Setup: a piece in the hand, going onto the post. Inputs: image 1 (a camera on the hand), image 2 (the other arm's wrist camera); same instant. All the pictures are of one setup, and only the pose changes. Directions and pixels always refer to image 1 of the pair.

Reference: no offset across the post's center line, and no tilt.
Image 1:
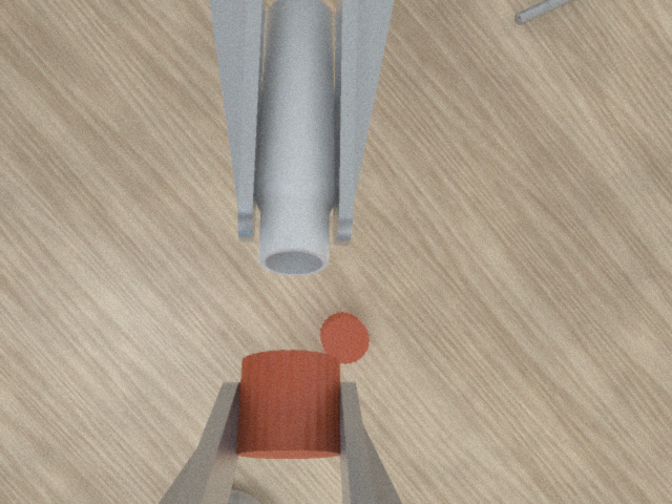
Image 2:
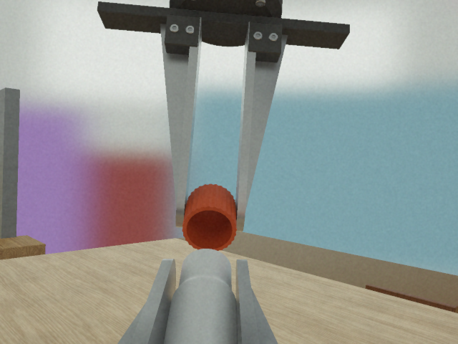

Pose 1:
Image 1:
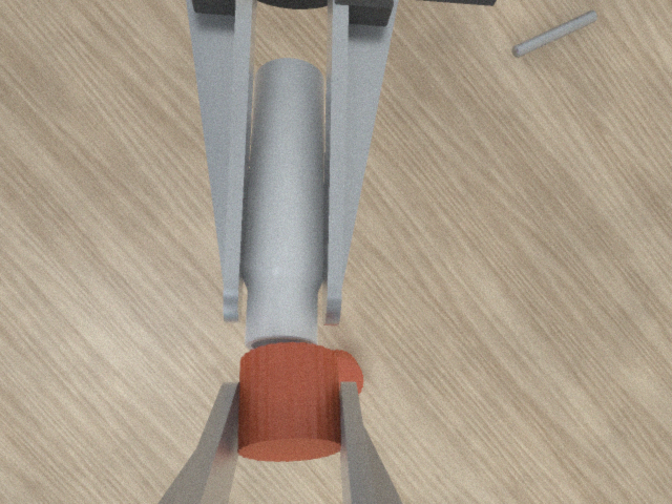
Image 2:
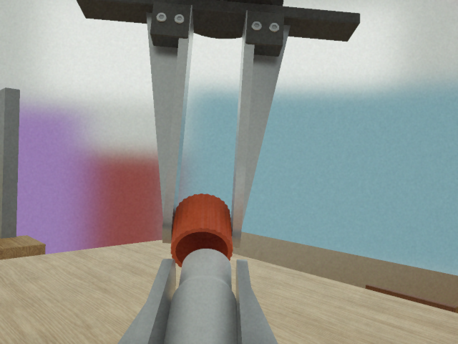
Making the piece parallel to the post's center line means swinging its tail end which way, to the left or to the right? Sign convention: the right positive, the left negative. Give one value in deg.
-2

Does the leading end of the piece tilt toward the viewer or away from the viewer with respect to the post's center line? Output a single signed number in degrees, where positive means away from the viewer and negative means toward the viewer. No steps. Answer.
8

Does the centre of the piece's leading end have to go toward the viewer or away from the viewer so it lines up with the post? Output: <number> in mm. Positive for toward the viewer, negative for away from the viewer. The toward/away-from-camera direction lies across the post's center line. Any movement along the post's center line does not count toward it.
-4.5
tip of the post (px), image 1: [281, 346]

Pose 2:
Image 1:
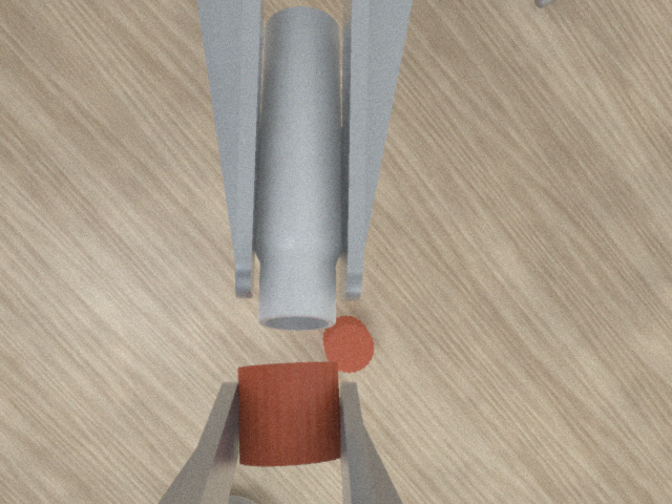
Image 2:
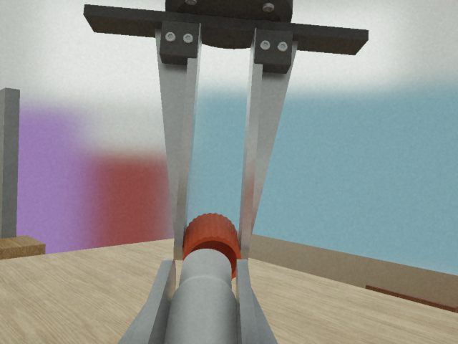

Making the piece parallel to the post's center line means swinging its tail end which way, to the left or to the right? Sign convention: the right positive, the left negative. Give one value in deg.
-3

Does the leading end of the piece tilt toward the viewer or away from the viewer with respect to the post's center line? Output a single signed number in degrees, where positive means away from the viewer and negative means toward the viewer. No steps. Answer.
-5

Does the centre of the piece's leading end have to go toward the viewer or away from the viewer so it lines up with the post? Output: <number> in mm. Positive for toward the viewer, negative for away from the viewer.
4.6
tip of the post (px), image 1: [297, 323]

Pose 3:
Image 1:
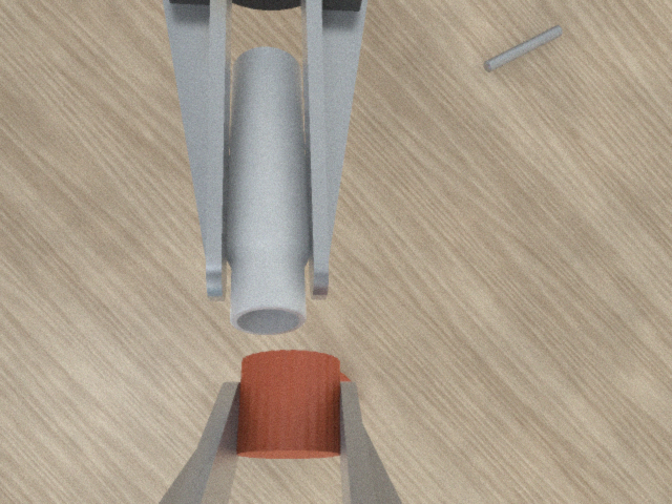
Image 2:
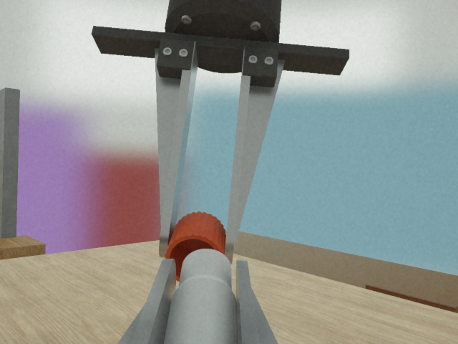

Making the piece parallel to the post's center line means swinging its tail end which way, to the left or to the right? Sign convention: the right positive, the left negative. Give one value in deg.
3

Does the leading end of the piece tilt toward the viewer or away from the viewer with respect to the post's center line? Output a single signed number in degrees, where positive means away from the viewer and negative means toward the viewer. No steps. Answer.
-6

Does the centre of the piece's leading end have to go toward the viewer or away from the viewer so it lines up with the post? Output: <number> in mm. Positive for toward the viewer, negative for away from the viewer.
4.0
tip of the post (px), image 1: [268, 321]

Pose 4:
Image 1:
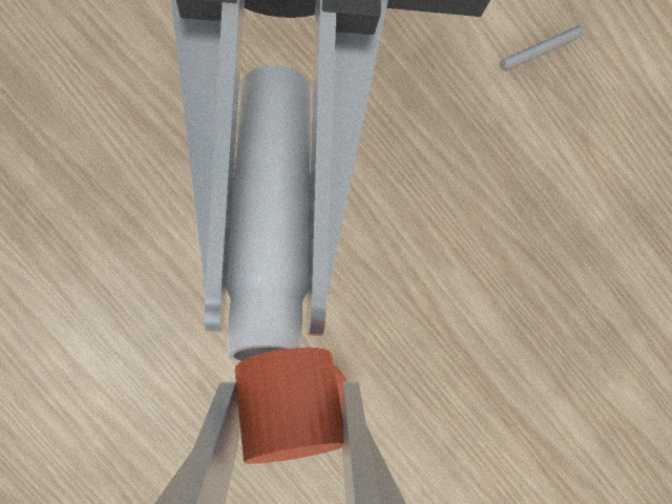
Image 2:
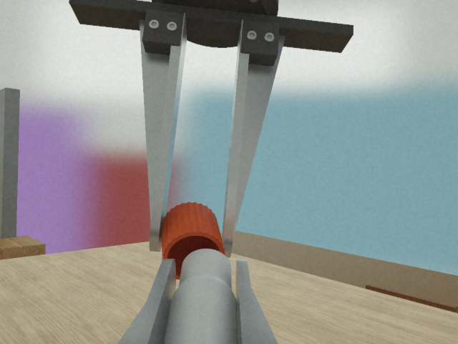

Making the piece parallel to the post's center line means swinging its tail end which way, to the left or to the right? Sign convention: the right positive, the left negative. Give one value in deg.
-9

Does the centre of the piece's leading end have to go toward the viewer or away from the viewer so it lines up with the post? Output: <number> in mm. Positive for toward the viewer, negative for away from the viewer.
-3.4
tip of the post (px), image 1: [264, 356]
